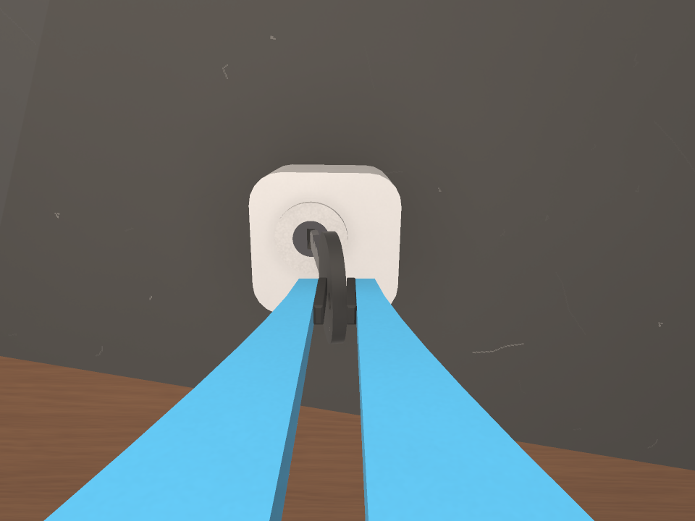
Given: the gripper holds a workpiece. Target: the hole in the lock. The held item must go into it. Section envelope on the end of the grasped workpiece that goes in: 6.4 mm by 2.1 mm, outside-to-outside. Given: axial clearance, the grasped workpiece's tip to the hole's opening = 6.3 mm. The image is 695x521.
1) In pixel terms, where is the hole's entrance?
(311, 239)
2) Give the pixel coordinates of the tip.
(313, 236)
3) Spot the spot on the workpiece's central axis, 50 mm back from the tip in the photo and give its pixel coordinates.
(336, 300)
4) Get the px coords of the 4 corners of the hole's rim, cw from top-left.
(306, 228), (314, 228), (315, 249), (307, 249)
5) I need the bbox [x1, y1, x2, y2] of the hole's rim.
[306, 228, 315, 249]
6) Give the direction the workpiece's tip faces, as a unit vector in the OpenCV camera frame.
[-0.17, -0.33, 0.93]
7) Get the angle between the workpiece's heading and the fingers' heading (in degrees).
11°
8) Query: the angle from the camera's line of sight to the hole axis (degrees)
14°
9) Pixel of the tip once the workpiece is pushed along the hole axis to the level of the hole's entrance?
(314, 232)
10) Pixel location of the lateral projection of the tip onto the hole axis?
(309, 243)
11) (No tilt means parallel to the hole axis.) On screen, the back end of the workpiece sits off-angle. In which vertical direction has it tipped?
Down
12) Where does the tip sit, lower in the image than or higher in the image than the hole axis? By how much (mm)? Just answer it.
higher, 2.3 mm
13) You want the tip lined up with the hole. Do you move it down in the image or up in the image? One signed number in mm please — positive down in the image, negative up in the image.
2.3
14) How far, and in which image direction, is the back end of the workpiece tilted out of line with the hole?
10° to the right
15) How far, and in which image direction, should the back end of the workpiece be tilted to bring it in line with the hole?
10° to the left
